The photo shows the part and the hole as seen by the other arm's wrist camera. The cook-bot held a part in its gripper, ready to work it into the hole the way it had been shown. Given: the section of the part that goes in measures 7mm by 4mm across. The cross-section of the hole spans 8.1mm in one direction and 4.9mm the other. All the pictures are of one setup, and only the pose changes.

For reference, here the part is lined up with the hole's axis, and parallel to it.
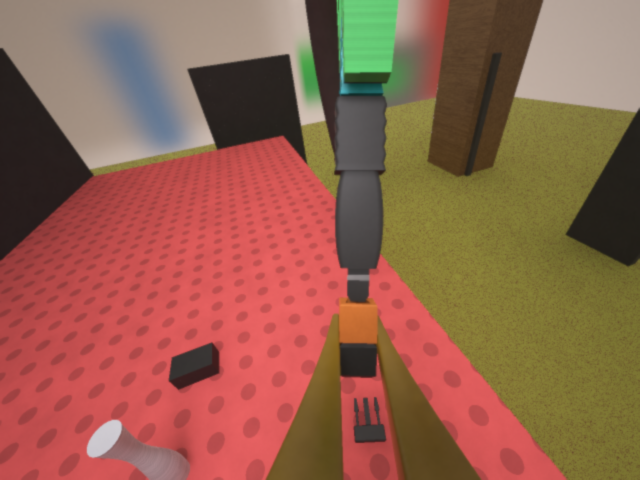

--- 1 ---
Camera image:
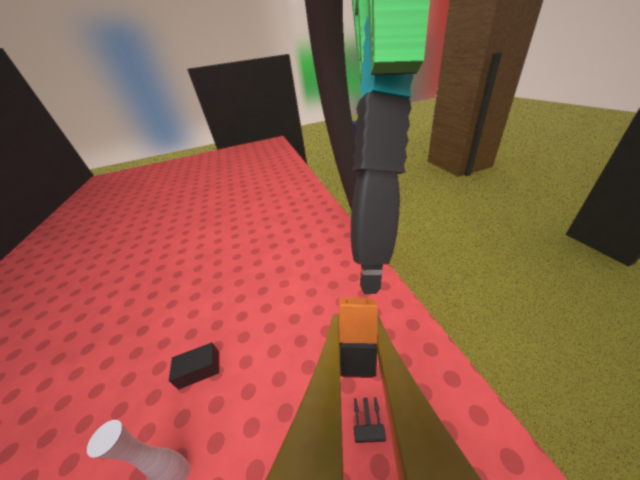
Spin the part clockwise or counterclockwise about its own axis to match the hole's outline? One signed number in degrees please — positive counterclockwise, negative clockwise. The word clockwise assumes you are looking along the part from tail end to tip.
-15.4

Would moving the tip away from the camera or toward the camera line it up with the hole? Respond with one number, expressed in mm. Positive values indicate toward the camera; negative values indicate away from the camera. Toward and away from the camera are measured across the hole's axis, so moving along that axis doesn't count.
6.6

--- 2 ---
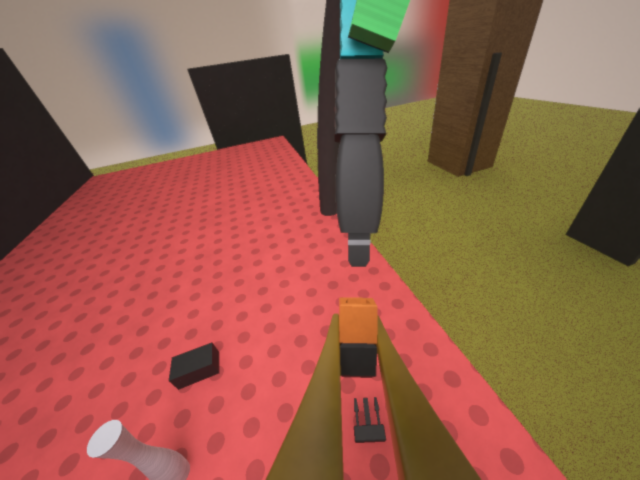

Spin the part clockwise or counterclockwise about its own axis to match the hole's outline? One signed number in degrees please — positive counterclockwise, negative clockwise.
0.0

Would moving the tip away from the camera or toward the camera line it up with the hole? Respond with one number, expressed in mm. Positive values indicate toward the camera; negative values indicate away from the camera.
0.2

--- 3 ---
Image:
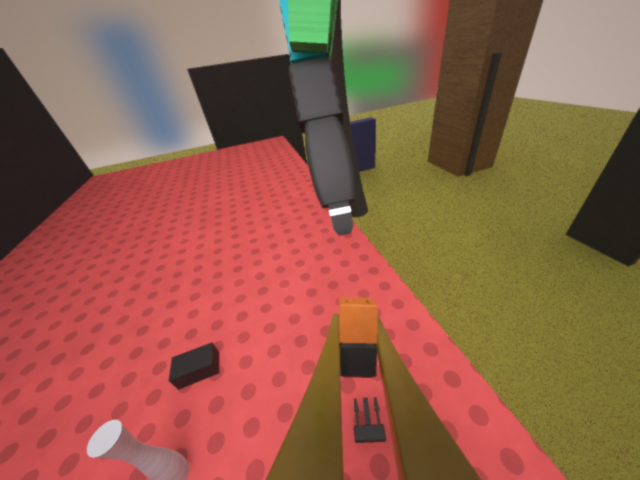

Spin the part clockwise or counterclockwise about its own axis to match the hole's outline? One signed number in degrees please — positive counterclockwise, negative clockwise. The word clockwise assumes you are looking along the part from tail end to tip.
-0.3

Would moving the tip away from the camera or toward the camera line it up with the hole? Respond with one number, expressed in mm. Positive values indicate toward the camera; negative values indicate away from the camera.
4.6

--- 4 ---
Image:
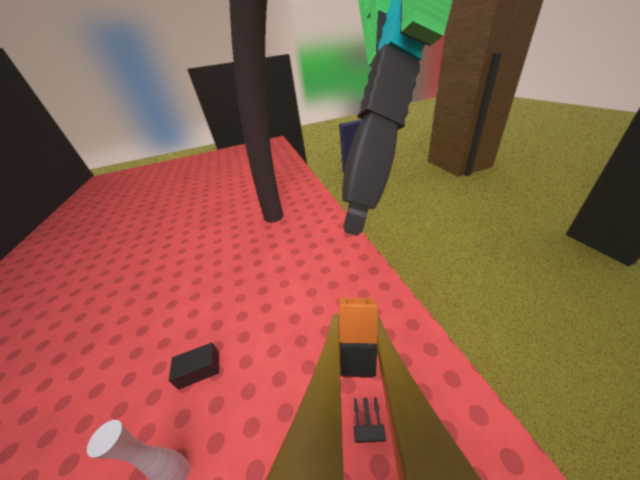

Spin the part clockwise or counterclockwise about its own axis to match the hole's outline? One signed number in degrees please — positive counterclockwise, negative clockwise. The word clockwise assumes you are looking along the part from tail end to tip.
-19.5

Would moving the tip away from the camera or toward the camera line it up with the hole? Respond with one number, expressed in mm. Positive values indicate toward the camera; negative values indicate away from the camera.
8.5
